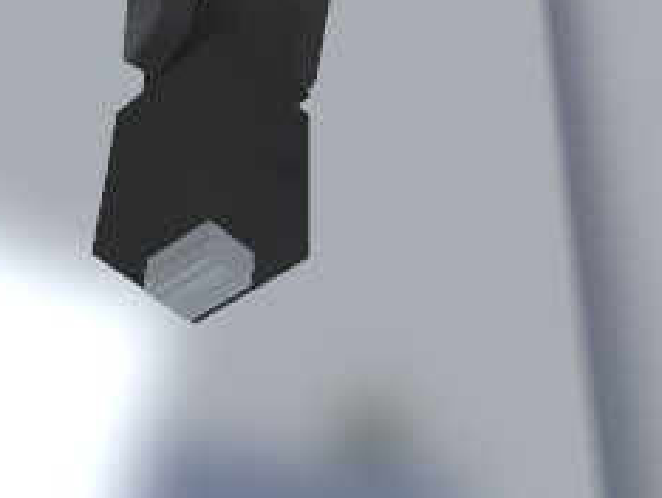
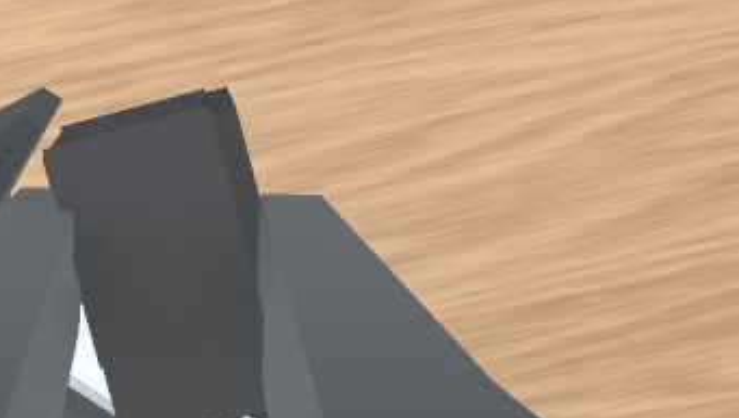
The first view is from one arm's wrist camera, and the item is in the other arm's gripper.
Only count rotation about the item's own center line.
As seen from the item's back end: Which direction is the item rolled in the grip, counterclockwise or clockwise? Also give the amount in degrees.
counterclockwise, 16°
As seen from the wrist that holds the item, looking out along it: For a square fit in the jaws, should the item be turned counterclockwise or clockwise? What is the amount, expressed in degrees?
clockwise, 16°
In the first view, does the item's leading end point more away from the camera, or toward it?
toward
